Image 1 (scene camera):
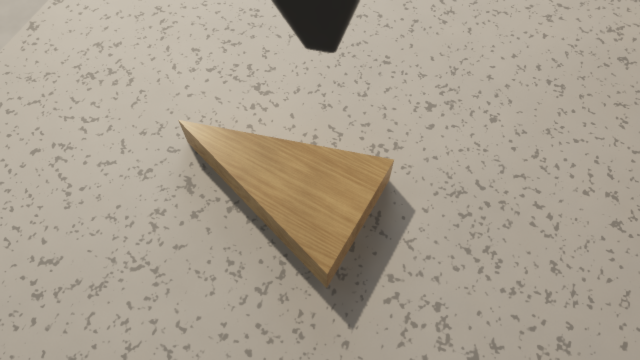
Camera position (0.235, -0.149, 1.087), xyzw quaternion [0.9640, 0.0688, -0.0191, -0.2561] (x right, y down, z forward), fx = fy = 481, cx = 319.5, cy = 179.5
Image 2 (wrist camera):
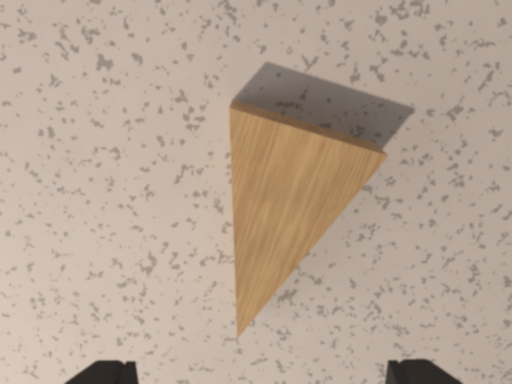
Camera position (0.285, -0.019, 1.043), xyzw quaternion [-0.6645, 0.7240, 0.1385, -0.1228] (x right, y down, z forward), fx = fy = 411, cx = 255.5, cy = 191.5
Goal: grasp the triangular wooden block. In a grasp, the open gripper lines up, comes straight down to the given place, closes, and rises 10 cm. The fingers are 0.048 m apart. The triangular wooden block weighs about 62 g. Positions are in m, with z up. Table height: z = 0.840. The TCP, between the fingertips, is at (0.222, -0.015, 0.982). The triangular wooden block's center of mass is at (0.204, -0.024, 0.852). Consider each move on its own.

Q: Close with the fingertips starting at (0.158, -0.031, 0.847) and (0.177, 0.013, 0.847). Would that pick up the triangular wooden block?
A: Yes

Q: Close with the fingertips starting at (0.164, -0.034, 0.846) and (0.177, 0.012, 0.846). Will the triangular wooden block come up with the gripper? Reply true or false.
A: true

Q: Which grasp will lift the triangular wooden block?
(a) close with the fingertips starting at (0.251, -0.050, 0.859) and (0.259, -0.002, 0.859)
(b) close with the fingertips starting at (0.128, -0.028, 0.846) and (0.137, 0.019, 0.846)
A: (b)
